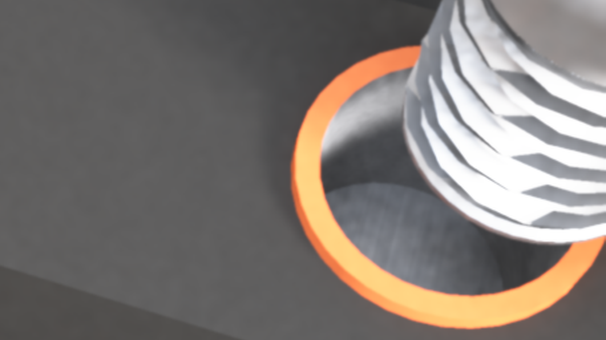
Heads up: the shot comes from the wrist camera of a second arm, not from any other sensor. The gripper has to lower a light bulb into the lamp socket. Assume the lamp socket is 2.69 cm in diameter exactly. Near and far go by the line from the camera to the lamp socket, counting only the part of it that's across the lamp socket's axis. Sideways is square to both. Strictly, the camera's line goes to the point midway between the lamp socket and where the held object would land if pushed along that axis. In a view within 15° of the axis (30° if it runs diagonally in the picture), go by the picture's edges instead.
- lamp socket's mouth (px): [452, 176]
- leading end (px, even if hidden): [531, 132]
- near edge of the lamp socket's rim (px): [389, 274]
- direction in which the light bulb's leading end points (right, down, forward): [0.02, 0.43, 0.90]
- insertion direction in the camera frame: [0.01, 0.41, 0.91]
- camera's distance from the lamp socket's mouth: 15.5 cm
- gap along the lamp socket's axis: 8.9 mm
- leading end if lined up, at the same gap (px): [479, 131]
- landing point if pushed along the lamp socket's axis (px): [501, 177]
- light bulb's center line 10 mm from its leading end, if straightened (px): [569, 75]

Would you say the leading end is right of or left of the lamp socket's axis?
right

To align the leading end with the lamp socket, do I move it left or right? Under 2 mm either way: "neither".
left

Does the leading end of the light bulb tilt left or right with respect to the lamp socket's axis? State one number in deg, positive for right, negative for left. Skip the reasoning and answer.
1
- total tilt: 1°
